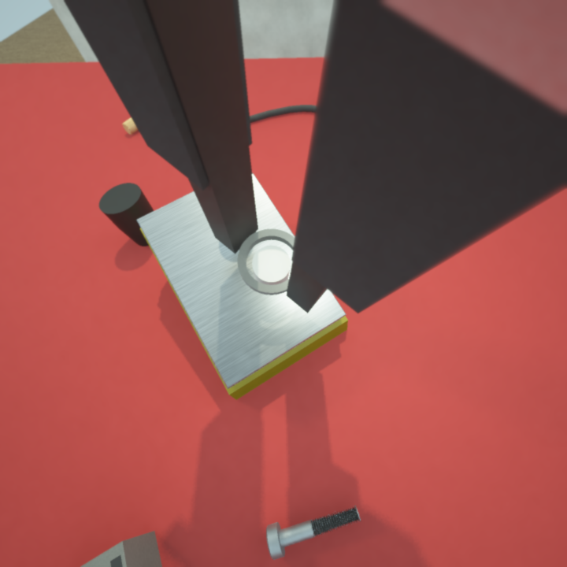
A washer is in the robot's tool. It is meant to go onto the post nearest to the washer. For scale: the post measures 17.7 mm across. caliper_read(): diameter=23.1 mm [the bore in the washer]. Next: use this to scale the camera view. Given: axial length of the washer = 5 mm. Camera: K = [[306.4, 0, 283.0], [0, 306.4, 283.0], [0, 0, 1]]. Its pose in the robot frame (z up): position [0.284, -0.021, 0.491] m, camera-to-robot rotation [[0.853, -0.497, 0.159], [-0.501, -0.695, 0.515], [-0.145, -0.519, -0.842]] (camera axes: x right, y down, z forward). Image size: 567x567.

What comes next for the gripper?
It's lined up and straight, so slide it straight on.

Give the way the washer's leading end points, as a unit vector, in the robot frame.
[0.00, 0.33, -0.94]

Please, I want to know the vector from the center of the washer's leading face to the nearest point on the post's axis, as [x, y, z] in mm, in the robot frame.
[0.0, 0.1, 0.0]

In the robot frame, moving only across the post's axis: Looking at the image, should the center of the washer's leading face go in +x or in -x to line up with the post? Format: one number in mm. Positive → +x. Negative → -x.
0.0
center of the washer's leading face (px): (271, 263)
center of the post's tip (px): (271, 263)
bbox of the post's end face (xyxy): [252, 245, 290, 281]
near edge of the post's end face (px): (271, 281)
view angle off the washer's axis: 19°
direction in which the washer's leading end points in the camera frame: [-0.03, 0.26, 0.97]
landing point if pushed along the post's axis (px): (271, 263)
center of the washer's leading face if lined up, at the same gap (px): (271, 263)
